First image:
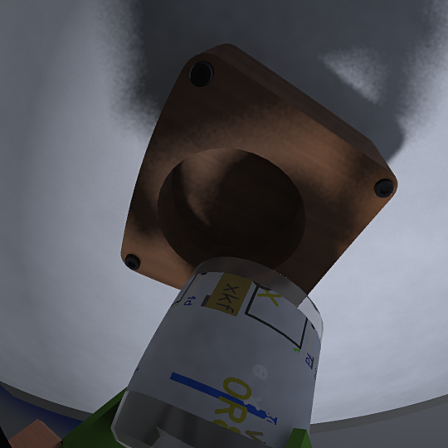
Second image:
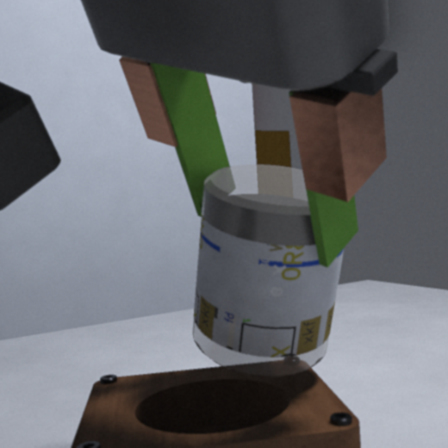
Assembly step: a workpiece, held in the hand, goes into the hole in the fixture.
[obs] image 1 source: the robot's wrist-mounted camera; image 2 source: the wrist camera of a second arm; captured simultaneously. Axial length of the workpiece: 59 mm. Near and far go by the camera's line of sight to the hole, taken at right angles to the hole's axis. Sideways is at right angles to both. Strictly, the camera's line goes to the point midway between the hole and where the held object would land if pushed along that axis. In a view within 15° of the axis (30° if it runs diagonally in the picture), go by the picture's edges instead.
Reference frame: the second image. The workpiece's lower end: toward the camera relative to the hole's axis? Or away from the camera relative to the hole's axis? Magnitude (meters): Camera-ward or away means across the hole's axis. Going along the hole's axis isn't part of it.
Away, 0.020 m

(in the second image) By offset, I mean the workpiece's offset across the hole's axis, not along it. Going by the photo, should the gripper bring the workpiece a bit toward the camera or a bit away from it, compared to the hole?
A bit toward the camera, 20 mm.

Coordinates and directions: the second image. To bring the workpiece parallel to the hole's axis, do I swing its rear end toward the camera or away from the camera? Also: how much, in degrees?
Away, 18.5 degrees

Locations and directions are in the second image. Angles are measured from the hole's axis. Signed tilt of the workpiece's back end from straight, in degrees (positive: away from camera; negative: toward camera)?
-18.5°

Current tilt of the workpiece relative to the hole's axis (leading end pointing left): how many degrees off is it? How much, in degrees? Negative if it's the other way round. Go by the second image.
8.2

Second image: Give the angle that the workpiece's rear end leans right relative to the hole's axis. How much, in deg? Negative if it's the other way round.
8.2
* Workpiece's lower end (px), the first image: (255, 310)
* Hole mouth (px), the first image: (230, 223)
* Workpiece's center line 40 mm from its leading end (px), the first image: (217, 420)
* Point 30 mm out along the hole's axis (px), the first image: (221, 300)
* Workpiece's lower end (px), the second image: (259, 339)
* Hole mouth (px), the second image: (213, 403)
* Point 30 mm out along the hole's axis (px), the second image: (207, 310)
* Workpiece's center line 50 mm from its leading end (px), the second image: (275, 208)
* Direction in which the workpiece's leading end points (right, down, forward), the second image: [-0.10, 0.94, 0.31]
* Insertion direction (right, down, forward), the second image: [0.06, 1.00, 0.01]
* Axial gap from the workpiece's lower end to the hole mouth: 0.015 m
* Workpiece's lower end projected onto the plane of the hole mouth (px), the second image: (261, 380)
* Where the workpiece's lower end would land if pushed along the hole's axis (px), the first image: (254, 278)
